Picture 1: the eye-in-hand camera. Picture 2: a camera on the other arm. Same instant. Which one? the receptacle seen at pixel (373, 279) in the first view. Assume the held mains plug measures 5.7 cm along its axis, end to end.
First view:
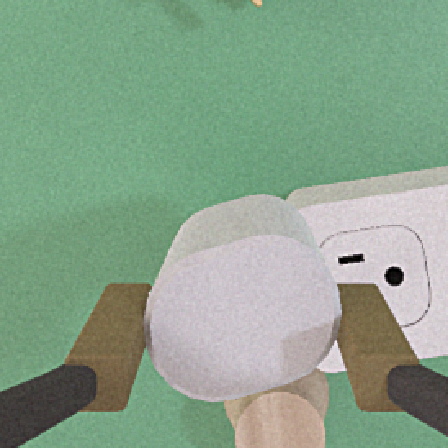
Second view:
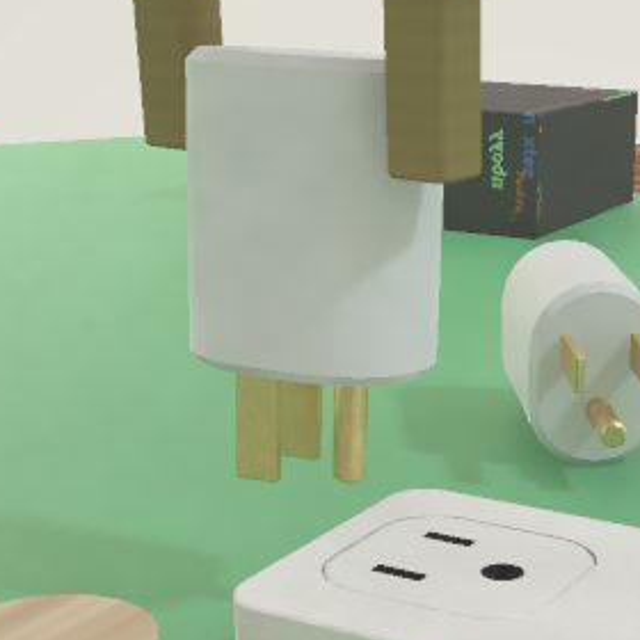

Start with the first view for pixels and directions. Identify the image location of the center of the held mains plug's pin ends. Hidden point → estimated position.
(242, 234)
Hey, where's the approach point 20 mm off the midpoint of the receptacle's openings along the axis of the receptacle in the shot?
(393, 313)
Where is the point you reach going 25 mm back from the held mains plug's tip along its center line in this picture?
(242, 262)
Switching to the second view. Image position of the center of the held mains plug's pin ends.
(311, 473)
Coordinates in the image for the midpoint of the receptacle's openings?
(460, 563)
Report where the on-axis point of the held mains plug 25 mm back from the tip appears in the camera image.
(313, 299)
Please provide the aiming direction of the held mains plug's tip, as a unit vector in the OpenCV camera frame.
[-0.05, 0.94, 0.33]
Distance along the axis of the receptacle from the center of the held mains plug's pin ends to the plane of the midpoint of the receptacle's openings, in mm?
0.5 mm
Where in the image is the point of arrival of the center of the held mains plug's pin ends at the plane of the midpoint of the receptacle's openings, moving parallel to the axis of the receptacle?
(311, 476)
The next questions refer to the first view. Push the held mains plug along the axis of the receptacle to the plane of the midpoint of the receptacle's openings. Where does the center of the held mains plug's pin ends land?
(242, 233)
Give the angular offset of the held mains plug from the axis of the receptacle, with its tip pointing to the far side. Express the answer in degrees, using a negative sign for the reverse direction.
3
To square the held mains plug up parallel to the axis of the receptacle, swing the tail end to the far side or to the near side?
Far side
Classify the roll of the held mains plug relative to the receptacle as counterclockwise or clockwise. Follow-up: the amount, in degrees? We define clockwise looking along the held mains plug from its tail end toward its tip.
7 deg counterclockwise
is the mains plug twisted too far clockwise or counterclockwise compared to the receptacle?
counterclockwise
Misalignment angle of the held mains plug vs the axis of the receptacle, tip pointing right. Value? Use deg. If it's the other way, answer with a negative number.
-1
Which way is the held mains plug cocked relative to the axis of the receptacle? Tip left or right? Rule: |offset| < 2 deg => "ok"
ok
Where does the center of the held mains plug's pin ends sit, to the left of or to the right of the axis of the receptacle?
Left
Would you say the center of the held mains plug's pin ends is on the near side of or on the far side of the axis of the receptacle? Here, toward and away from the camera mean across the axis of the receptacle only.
Near side
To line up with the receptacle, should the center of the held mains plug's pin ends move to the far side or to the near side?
Far side
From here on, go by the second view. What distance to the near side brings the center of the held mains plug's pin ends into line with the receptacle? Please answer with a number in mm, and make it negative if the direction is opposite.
32.7
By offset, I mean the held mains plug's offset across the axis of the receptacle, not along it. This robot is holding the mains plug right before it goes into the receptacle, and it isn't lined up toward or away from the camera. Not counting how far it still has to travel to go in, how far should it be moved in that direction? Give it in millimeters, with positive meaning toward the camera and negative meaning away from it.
+32.7 mm
